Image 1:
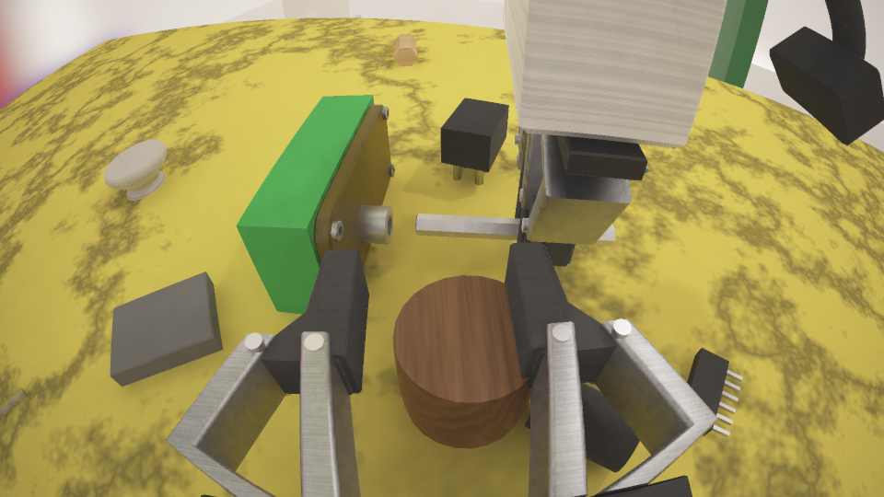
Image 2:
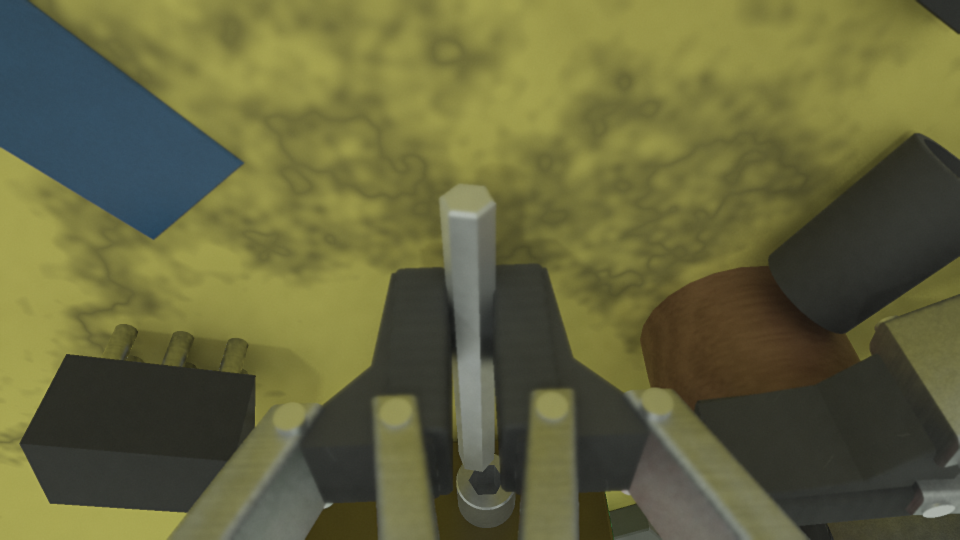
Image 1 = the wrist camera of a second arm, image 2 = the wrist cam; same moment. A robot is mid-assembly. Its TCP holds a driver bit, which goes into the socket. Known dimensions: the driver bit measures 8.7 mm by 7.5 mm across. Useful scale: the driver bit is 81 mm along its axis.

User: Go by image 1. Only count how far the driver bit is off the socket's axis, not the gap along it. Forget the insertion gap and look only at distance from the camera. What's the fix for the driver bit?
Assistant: Move it toward the camera.
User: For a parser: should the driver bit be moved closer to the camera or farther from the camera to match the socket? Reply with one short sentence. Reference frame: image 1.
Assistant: It should be moved closer to the camera.
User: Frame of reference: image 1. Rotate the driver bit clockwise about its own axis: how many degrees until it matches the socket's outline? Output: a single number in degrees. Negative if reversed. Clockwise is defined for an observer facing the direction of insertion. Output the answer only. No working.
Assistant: -12
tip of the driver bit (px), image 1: (416, 224)
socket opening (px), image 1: (389, 225)
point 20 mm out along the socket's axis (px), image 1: (439, 227)
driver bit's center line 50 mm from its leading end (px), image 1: (541, 230)
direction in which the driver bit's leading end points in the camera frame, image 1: [-1.00, -0.05, 0.07]
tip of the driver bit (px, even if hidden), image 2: (476, 457)
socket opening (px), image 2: (486, 479)
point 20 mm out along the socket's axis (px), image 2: (485, 440)
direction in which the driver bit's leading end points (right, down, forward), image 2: [0.01, 0.70, 0.72]
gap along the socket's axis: 10.4 mm
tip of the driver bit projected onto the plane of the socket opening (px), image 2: (477, 476)
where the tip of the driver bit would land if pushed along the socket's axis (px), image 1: (391, 223)
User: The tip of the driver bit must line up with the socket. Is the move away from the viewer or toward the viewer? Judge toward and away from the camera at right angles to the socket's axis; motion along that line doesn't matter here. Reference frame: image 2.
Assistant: toward
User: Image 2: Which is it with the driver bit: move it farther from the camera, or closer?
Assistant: Move it closer to the camera, 0.8 mm.
